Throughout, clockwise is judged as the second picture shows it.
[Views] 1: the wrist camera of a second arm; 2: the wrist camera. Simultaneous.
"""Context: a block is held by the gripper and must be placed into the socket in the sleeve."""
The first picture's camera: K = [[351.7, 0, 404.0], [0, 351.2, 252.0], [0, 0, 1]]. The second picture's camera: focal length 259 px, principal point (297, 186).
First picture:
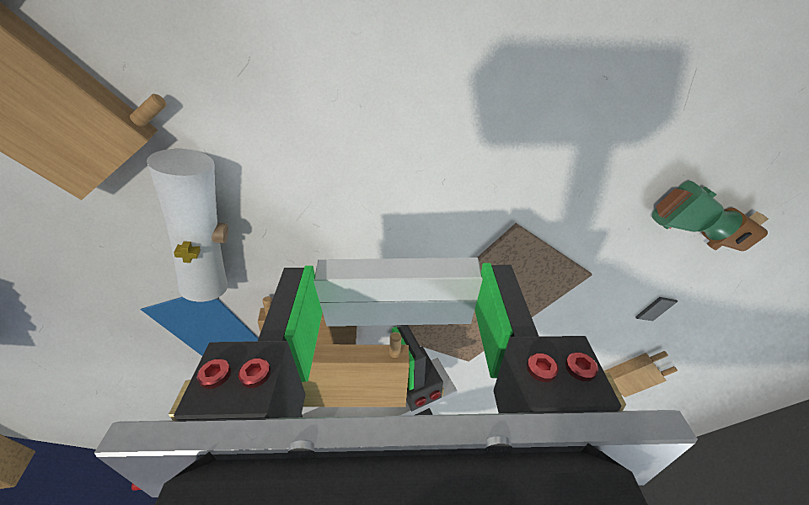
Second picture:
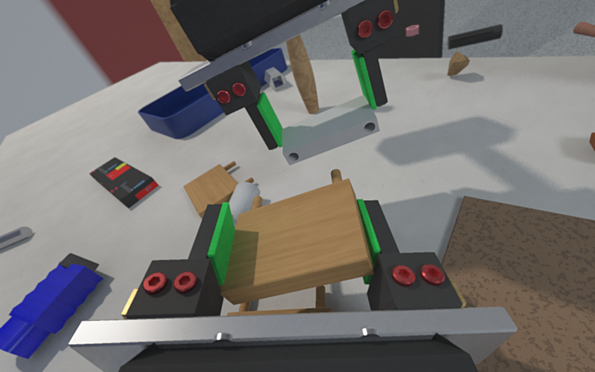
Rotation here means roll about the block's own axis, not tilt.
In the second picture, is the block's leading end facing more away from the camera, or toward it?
Away
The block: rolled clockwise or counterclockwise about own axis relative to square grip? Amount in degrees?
Counterclockwise, 23°
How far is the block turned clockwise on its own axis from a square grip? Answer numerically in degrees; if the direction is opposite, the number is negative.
-23
